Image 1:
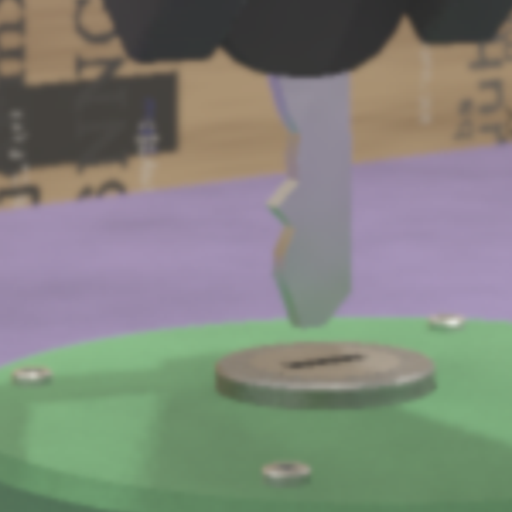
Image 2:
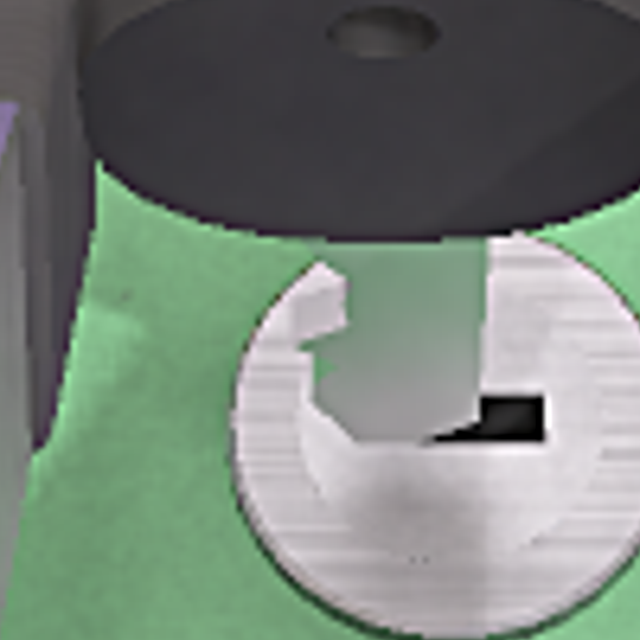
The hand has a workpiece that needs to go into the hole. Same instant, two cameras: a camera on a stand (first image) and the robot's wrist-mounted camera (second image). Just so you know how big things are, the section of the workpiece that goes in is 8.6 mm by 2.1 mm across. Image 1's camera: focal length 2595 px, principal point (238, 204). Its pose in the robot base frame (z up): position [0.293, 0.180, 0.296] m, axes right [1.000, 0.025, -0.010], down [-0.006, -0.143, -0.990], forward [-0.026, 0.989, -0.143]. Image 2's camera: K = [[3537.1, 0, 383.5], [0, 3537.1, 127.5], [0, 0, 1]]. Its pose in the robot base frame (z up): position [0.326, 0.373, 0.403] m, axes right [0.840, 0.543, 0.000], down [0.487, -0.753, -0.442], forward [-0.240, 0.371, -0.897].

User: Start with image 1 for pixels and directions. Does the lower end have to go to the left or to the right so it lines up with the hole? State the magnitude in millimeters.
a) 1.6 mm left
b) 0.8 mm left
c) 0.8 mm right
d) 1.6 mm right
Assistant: d

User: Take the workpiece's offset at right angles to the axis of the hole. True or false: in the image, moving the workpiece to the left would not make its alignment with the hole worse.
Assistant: False

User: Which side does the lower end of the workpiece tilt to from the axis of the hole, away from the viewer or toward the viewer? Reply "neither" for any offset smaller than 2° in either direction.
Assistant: neither

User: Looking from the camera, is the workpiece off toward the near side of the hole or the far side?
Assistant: Near side

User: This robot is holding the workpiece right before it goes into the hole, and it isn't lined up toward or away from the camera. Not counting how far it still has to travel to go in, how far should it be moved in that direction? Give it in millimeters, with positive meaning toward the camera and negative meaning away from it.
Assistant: -3.3 mm
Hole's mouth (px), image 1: (325, 361)
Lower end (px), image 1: (307, 325)
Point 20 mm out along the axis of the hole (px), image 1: (324, 157)
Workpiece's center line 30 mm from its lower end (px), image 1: (305, 11)
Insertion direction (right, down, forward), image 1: [0.01, 0.99, 0.14]
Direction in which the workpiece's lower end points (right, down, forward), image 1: [0.01, 0.99, 0.14]
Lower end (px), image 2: (383, 423)
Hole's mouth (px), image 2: (451, 418)
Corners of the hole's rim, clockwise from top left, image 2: (357, 393), (545, 394), (545, 444), (356, 443)
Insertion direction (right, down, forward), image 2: [0.00, 0.44, 0.90]
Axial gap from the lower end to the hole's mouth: 4.2 mm
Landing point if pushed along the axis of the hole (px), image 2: (383, 456)
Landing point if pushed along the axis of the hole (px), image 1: (308, 369)
